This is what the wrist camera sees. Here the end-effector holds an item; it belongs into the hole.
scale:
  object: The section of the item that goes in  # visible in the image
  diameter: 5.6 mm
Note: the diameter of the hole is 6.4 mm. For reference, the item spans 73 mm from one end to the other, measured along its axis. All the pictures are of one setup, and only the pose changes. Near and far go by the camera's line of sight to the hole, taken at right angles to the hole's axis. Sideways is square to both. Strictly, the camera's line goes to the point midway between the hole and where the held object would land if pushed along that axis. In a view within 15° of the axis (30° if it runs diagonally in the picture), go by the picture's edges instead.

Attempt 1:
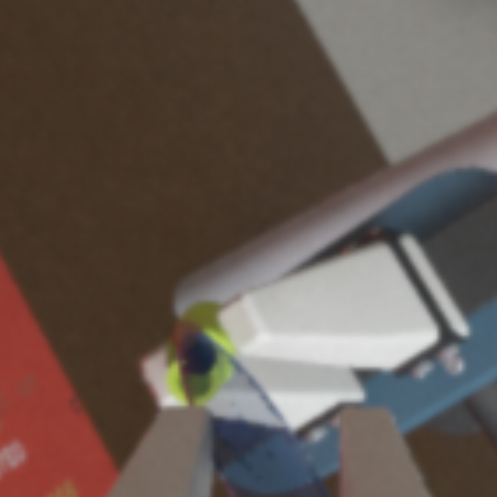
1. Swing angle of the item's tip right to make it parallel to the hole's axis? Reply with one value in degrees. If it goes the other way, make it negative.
+19
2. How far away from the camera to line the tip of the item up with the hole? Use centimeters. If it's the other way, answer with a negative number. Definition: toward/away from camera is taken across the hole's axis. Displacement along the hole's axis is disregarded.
+0.87
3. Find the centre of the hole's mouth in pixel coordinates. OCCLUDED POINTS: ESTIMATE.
[193, 381]
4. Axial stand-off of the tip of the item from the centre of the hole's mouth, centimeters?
0.21 cm

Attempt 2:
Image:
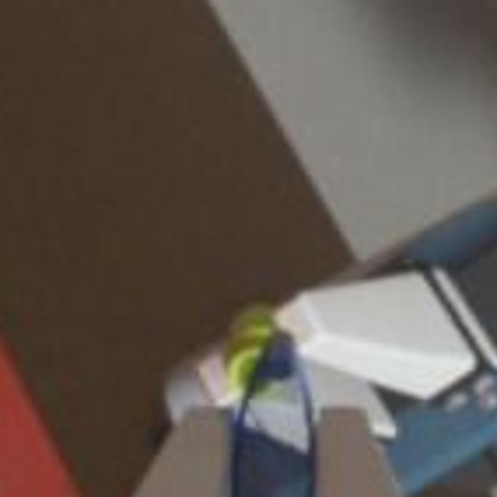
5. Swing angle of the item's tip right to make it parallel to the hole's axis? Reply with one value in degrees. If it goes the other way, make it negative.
+1
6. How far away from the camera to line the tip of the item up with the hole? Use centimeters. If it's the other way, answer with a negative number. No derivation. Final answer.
+0.65
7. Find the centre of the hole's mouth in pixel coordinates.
[255, 375]
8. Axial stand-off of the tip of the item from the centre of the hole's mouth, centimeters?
0.13 cm

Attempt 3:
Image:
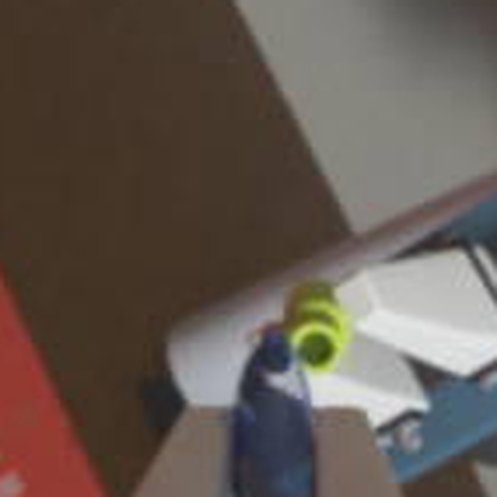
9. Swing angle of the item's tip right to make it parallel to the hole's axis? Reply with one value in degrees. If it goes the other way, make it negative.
+2
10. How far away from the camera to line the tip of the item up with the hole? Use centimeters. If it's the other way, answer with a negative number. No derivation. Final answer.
+0.24
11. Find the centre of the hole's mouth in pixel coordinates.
[315, 349]
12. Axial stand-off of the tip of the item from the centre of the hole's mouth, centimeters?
0.08 cm

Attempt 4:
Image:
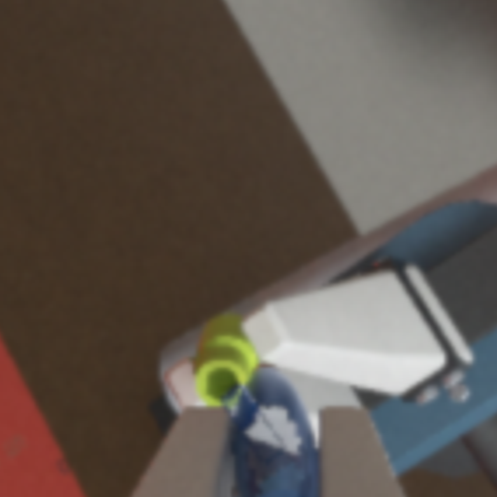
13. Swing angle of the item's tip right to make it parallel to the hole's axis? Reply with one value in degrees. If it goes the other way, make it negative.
+2
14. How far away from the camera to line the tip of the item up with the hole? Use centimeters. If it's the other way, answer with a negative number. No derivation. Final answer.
+0.56
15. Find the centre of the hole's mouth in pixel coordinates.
[221, 384]
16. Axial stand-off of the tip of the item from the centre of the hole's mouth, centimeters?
0.78 cm

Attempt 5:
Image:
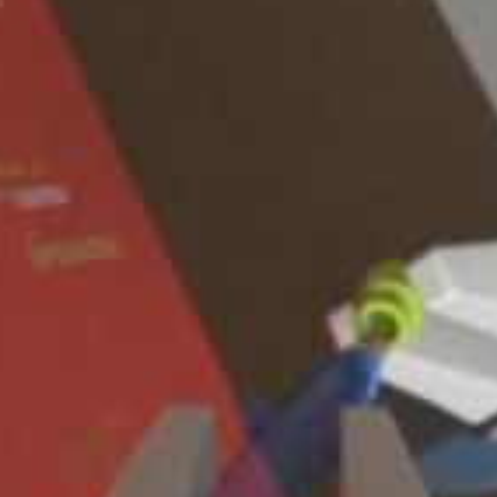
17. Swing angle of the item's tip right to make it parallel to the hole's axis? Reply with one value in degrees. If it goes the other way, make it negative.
-6
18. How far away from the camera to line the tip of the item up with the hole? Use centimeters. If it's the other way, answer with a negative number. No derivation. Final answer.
-0.23
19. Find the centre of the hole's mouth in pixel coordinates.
[380, 328]
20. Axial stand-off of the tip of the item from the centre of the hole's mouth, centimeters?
0.45 cm

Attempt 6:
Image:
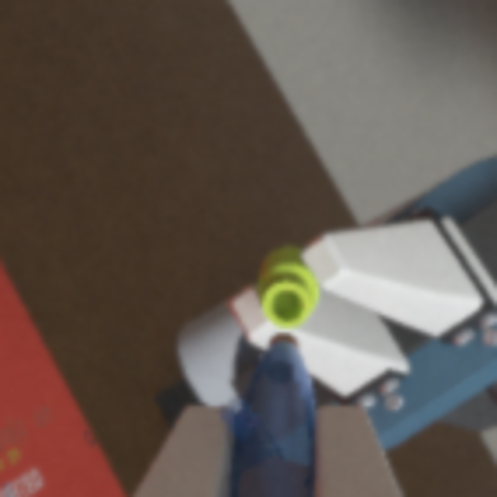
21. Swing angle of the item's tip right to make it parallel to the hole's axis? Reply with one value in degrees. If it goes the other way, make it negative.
0
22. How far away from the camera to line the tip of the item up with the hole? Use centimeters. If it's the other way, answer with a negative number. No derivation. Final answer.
0.00
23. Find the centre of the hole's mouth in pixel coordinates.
[286, 305]
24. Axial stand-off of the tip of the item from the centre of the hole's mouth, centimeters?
2.50 cm

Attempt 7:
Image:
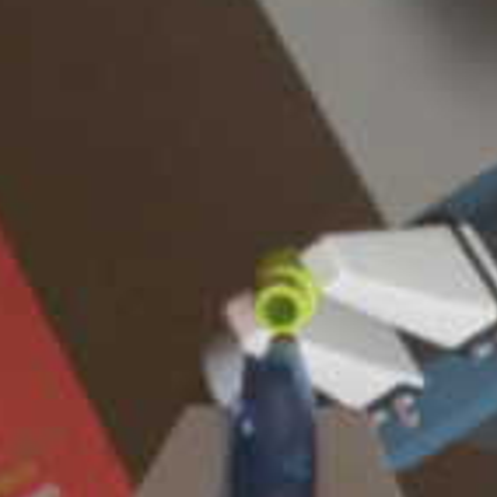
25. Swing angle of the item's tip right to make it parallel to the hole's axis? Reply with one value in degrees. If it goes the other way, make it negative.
+2
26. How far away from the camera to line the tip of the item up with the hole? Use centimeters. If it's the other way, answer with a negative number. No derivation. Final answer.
-0.32
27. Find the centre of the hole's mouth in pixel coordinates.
[280, 310]
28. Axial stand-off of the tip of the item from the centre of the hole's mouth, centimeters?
1.03 cm

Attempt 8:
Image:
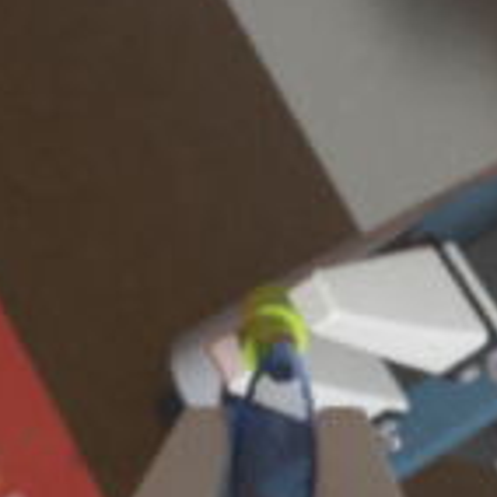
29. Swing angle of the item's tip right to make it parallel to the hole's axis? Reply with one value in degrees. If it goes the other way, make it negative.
0
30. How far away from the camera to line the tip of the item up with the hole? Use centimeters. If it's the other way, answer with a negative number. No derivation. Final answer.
+0.16
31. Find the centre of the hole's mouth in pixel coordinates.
[270, 354]
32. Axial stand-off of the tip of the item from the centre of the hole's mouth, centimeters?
0.02 cm
